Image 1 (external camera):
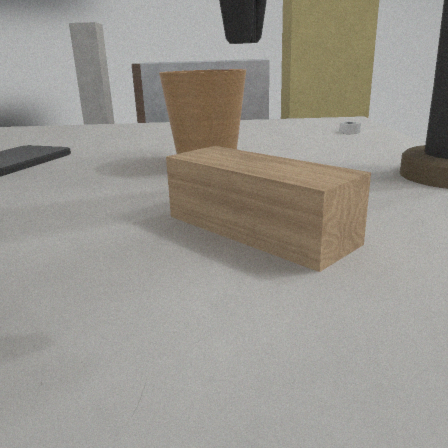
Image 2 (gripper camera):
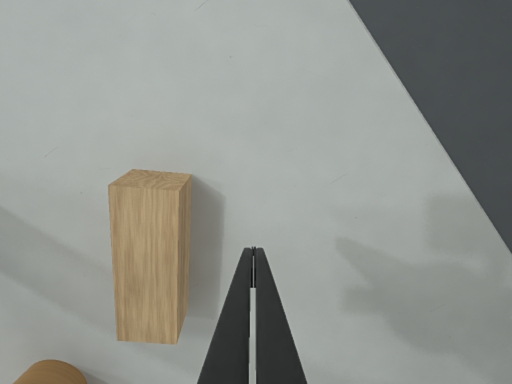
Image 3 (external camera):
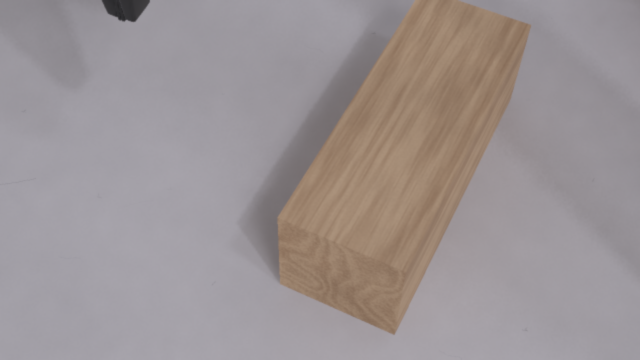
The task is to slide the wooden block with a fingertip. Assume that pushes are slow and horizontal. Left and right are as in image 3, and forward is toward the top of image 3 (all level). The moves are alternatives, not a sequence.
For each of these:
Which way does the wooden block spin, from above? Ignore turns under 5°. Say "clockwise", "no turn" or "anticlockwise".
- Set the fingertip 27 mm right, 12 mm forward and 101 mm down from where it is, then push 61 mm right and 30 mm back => anticlockwise
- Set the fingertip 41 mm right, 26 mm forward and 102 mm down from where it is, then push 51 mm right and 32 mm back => anticlockwise
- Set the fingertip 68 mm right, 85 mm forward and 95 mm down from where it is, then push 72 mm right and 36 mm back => clockwise
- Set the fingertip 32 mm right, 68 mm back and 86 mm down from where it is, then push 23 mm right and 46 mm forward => no turn
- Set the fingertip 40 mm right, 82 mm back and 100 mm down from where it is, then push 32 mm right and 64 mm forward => no turn
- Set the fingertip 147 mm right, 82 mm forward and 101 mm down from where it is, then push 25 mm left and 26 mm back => no turn
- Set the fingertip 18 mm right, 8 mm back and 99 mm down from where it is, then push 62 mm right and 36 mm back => anticlockwise
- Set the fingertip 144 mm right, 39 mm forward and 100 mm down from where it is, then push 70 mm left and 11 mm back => anticlockwise
